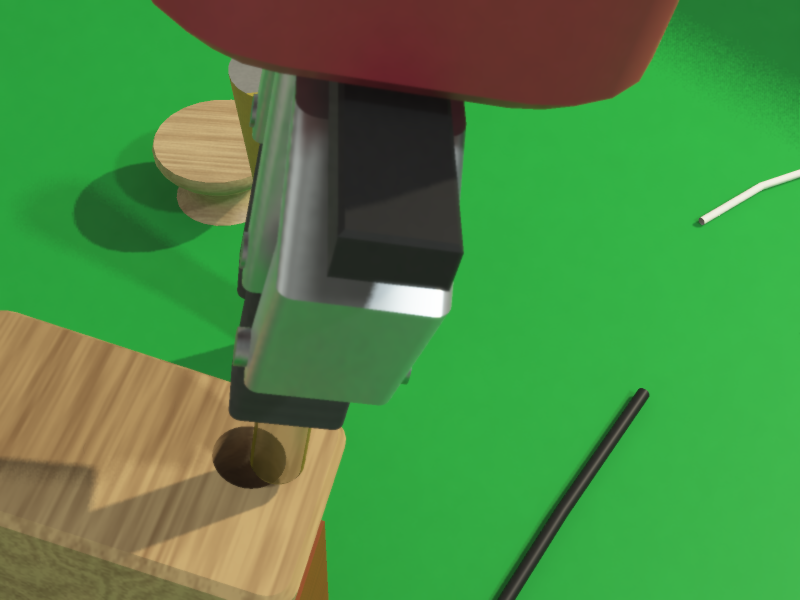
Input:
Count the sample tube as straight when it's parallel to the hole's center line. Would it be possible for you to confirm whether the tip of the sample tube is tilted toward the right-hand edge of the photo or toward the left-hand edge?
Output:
It is tilted toward the right-hand edge.
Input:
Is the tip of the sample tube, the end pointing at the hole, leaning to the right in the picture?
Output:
Yes
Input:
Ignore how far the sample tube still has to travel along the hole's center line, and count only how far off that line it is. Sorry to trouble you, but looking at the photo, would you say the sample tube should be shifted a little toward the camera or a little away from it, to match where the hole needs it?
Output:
away
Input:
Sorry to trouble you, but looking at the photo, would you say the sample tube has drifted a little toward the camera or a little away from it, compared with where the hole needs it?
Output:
toward
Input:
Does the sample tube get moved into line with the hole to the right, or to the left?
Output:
left
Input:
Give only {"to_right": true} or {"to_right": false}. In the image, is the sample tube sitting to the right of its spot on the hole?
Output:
{"to_right": true}
